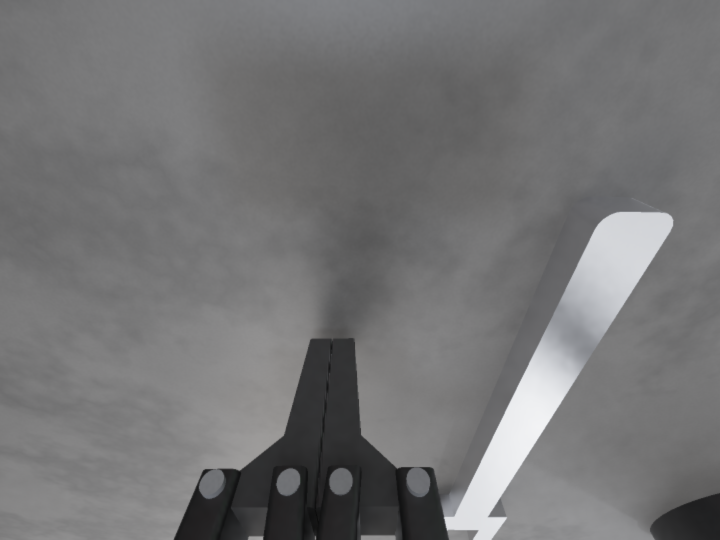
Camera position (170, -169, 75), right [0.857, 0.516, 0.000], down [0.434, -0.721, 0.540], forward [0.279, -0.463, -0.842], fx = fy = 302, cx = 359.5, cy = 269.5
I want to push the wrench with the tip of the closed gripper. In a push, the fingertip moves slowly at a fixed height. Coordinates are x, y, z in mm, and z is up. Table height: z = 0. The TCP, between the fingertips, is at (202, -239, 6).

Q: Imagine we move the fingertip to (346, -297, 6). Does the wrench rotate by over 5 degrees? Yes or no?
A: Yes

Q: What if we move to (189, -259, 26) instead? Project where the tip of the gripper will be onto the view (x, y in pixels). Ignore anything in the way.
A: (258, 430)

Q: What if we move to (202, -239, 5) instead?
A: (334, 352)
